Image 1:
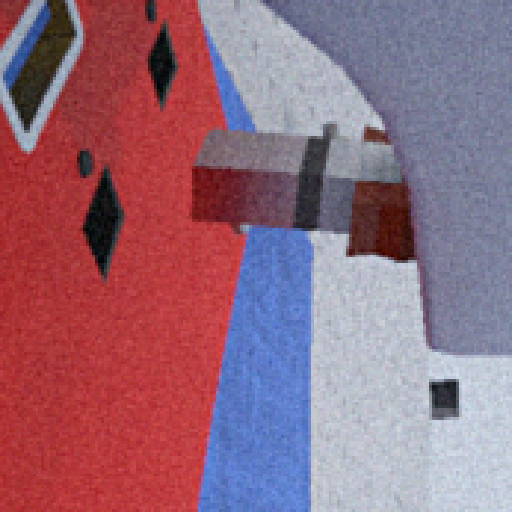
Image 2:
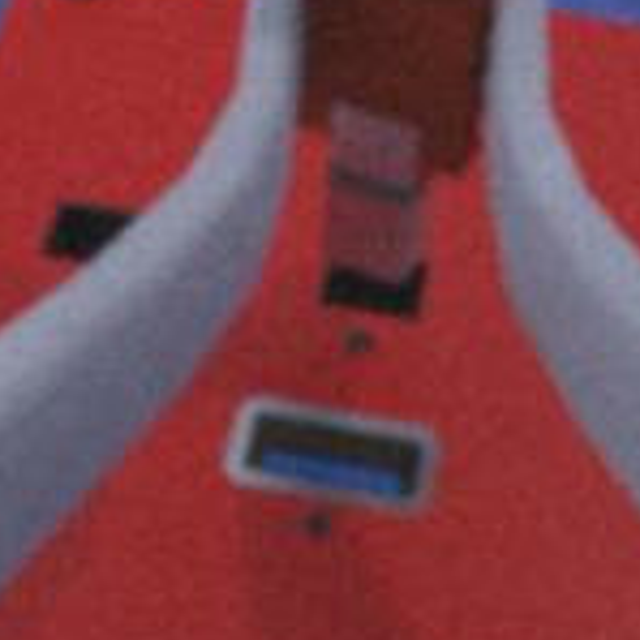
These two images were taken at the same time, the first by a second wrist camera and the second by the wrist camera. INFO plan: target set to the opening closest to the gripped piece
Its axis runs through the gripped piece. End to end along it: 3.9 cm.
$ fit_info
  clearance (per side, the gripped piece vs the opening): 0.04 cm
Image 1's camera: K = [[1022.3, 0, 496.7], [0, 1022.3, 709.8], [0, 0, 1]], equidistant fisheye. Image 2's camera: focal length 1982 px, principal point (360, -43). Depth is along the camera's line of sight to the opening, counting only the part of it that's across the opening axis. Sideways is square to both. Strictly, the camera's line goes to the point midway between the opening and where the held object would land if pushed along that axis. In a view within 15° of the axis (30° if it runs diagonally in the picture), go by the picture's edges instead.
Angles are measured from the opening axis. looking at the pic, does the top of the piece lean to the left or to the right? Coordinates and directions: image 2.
right

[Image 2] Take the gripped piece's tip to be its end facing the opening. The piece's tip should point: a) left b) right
b

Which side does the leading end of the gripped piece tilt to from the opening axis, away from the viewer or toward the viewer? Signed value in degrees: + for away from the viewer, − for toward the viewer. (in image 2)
-11.7

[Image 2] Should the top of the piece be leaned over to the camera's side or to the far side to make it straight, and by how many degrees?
To the camera's side, 11.7 degrees.

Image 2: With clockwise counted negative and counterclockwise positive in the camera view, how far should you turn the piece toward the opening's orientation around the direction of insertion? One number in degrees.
+12.8°

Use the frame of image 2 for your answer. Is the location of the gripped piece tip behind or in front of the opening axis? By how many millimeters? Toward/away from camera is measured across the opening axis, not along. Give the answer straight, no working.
in front, 3.6 mm

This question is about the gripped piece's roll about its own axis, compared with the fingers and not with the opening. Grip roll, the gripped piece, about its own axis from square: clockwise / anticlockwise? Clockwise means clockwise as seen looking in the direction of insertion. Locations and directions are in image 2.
clockwise
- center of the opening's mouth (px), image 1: (104, 222)
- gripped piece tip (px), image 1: (199, 174)
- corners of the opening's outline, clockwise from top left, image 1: (106, 166), (124, 216), (104, 279), (83, 228)
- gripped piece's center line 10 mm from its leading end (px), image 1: (344, 185)
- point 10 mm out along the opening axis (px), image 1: (237, 206)
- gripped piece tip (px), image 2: (372, 254)
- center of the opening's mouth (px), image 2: (374, 282)
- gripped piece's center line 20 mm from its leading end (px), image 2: (396, 22)
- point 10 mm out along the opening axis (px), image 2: (378, 198)
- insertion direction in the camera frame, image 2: [-0.03, 0.72, 0.69]
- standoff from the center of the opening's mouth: 8.1 mm
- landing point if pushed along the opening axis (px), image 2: (369, 321)
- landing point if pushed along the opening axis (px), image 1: (90, 188)

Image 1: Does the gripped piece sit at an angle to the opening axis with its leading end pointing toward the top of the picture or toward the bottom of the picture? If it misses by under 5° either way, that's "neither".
up

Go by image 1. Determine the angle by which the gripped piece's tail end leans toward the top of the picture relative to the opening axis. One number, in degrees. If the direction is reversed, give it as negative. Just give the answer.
-9.8
